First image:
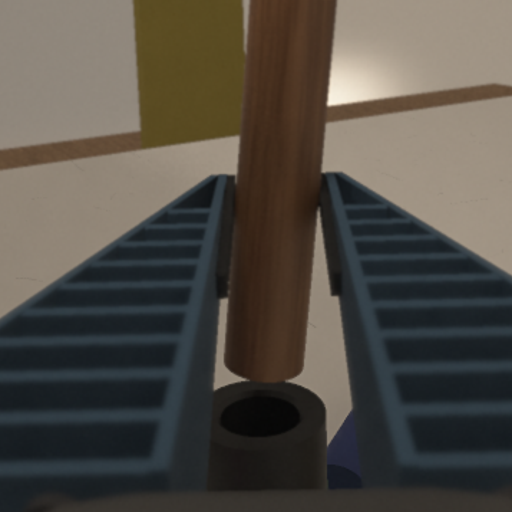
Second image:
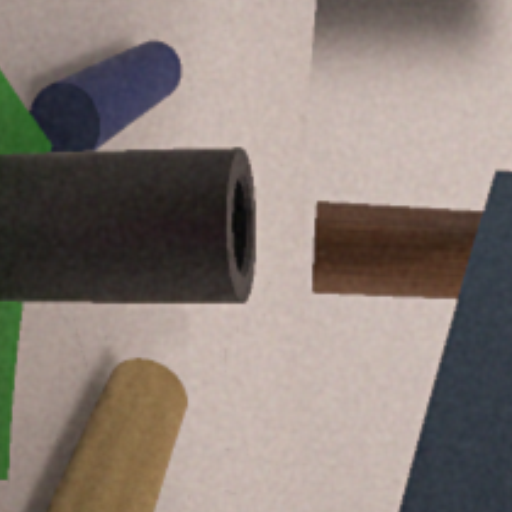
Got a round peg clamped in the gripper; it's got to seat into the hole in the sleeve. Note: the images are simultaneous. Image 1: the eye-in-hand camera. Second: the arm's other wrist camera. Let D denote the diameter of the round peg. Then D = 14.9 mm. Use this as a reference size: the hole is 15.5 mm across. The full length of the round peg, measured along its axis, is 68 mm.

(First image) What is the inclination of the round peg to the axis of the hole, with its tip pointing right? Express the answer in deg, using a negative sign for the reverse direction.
-6
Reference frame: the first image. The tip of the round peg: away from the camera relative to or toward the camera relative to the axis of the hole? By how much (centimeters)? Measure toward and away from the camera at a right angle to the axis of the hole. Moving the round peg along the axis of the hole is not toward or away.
0.40 cm toward
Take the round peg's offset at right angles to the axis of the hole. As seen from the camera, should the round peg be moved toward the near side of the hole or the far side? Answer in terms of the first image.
far
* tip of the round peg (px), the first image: [263, 362]
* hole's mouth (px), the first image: [260, 412]
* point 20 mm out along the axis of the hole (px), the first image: [257, 315]
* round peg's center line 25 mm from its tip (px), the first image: [274, 233]
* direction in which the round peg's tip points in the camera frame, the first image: [-0.08, 0.98, 0.19]
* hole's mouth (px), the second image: [242, 225]
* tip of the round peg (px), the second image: [314, 246]
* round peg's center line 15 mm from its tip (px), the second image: [405, 251]
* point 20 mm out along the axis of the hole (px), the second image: [360, 224]
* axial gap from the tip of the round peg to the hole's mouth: 1.24 cm
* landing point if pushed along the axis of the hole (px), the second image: [240, 247]
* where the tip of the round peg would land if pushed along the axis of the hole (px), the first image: [265, 423]
